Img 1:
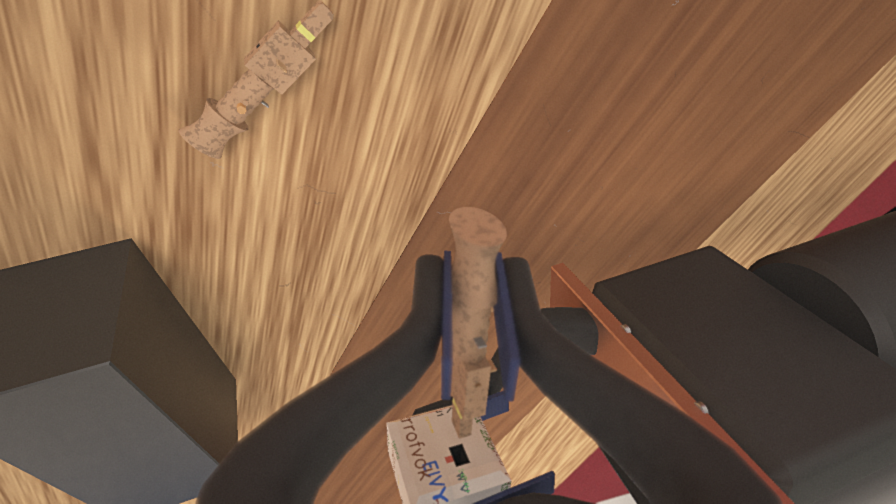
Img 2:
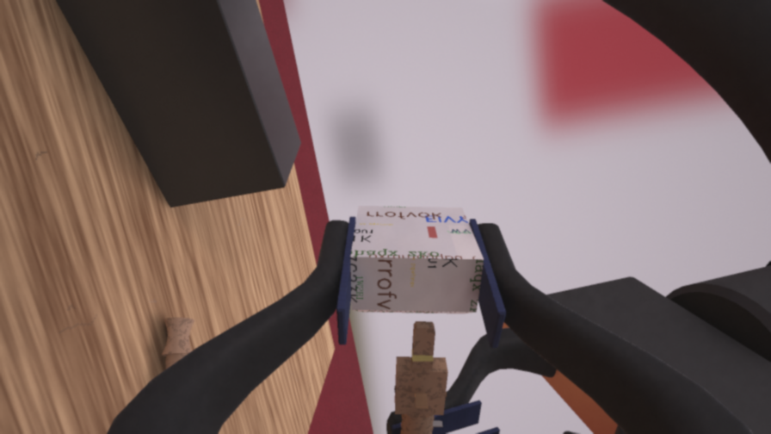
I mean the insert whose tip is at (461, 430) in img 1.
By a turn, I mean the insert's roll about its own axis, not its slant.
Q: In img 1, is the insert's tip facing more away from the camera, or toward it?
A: Away
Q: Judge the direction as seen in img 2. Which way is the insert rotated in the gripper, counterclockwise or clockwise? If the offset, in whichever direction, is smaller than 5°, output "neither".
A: Clockwise
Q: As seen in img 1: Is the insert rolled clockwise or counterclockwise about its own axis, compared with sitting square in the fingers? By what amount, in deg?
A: Counterclockwise, 19°
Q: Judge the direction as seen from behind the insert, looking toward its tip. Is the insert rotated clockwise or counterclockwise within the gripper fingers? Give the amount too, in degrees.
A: Counterclockwise, 19°
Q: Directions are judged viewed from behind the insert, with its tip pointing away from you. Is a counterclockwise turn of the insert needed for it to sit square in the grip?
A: No
